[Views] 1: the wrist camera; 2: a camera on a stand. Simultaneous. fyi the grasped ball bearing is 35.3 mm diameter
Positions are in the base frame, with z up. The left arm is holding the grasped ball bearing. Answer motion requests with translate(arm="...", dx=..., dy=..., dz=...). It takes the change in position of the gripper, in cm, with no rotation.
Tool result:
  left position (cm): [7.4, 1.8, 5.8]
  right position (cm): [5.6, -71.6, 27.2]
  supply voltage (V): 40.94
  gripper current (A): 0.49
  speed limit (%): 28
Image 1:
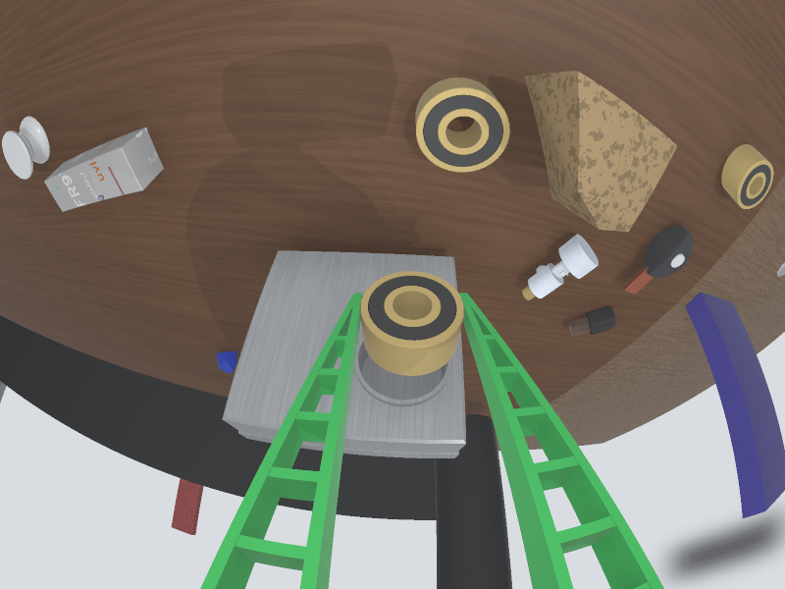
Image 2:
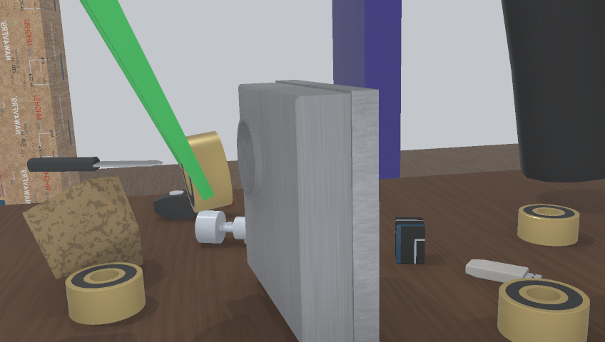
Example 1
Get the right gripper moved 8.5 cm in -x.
translate(arm="right", dx=-8.5, dy=0.0, dz=0.0)
